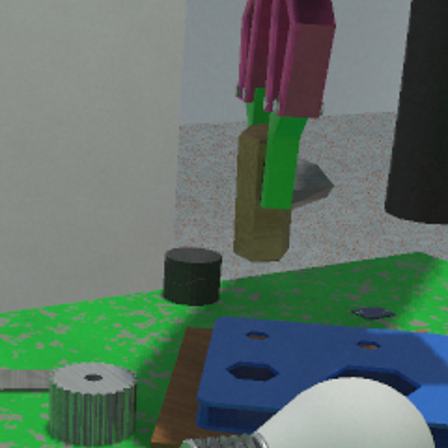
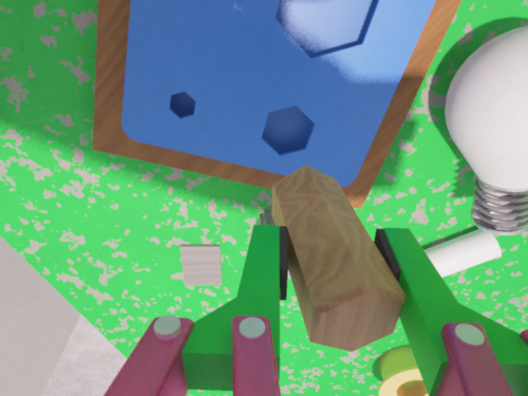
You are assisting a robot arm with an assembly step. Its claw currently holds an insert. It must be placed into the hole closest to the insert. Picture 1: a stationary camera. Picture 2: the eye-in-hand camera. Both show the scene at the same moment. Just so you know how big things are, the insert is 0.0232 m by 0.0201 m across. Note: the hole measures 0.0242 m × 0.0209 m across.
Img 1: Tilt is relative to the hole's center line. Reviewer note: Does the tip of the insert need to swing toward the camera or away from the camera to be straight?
The tip needs to swing 8° toward the camera.
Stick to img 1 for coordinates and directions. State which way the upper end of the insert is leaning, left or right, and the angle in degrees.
Left, 2 degrees
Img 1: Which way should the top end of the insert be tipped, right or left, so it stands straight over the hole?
It should be tipped right.
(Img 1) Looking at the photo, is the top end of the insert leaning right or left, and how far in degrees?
Left, 2°
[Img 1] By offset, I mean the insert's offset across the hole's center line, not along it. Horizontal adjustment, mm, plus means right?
1 mm
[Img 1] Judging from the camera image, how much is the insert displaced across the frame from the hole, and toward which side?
1 mm toward the left
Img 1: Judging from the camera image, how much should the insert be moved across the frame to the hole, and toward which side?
1 mm toward the right
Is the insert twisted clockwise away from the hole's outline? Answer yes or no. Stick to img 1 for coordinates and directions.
No
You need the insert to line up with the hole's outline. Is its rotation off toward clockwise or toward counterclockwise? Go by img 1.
It's off toward counterclockwise.
